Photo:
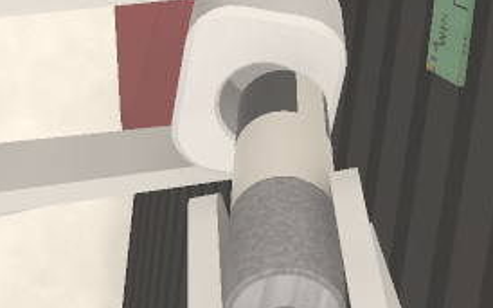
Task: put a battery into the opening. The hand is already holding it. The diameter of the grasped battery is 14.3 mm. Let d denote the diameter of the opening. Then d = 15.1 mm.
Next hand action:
Move the battery 3.0 mm left and 3.1 mm away from the camera. Then guide it straight in.

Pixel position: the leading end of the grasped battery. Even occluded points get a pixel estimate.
(282,109)

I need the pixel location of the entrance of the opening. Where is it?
(264,107)

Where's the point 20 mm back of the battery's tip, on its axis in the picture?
(283,178)

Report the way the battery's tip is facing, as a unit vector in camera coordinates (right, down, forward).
[-0.03, -0.34, 0.94]

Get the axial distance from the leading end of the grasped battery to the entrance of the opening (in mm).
6.3

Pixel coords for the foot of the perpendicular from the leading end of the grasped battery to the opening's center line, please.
(263,126)

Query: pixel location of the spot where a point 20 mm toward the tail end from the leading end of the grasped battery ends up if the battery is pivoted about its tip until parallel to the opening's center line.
(281,179)

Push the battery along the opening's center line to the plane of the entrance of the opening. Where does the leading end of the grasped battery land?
(283,90)
